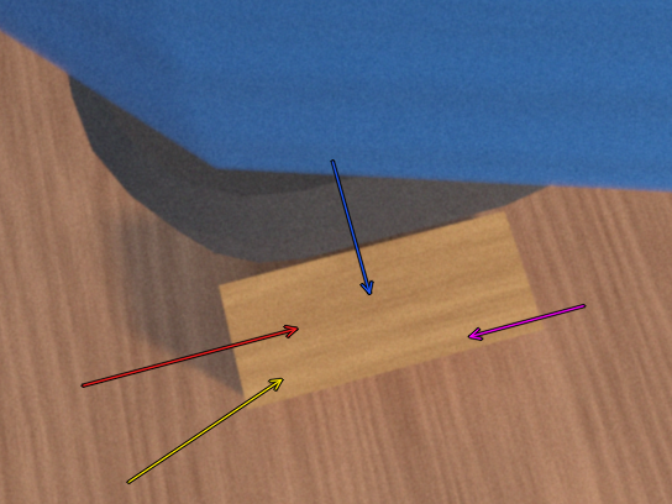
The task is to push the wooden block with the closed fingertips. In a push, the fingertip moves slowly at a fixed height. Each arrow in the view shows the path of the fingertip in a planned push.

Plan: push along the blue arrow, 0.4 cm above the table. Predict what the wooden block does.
It slides along with almost no turn.

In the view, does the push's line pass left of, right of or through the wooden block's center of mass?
Through it

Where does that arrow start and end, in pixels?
From (332, 161) to (369, 292)
